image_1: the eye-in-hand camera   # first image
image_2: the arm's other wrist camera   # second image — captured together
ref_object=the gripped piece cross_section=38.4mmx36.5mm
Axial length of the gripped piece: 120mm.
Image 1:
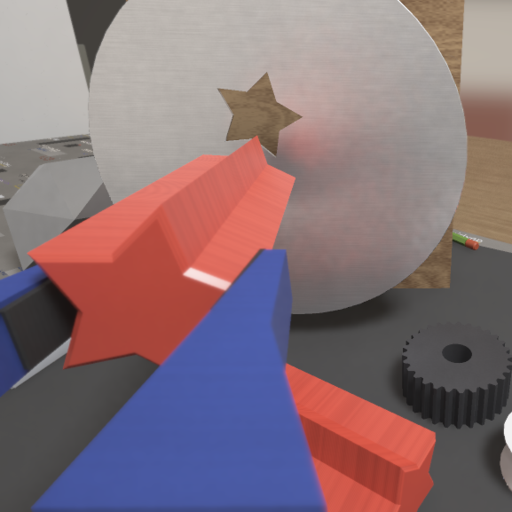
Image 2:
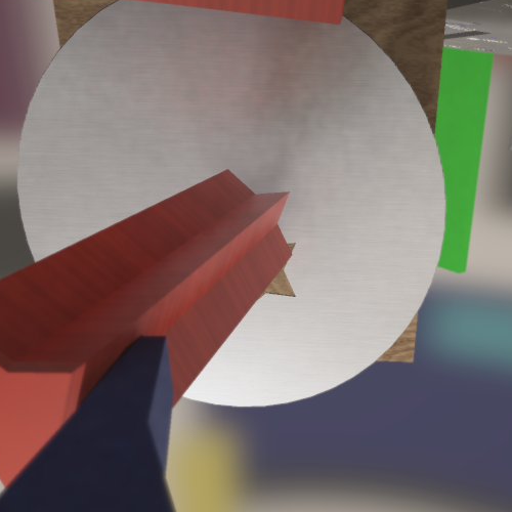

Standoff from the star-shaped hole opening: 19.7 mm

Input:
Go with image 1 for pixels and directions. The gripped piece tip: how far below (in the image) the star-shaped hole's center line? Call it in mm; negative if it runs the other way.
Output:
24.6

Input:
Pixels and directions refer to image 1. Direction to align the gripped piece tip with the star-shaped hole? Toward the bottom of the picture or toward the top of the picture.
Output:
Up
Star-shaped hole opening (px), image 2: (257,269)
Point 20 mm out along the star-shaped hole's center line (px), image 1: (243,122)
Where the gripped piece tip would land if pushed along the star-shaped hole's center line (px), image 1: (261,168)

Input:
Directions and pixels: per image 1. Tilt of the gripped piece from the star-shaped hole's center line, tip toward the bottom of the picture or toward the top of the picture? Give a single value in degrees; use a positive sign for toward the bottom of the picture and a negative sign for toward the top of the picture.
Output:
4.2

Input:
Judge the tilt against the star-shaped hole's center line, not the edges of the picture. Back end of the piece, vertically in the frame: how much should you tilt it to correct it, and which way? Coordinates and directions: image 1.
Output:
4.2°, down

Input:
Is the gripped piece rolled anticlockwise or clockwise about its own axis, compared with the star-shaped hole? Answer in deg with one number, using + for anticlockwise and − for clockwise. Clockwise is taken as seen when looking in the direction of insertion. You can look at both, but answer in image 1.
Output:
1.4

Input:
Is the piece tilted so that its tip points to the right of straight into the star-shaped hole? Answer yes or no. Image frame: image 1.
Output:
no

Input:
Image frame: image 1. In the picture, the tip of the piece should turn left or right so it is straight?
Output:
right
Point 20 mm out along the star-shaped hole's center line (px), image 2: (249,284)
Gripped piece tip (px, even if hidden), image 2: (249,221)
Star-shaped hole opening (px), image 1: (257,116)
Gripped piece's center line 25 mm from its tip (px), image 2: (224,241)
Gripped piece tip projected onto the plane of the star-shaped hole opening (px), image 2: (258,211)
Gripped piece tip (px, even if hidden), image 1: (248,179)
